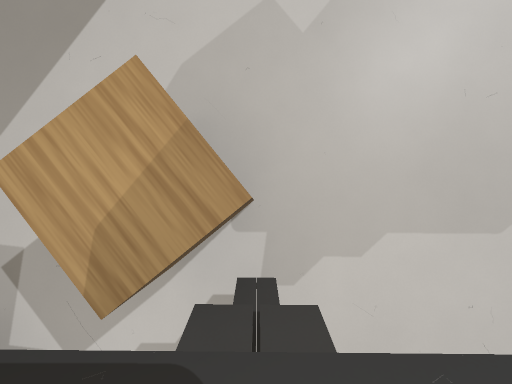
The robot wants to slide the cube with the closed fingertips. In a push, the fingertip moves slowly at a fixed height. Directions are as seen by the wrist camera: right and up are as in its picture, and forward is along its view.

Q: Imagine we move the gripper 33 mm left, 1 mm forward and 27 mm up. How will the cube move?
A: It slides, and turns clockwise by about 30° (seen from above).
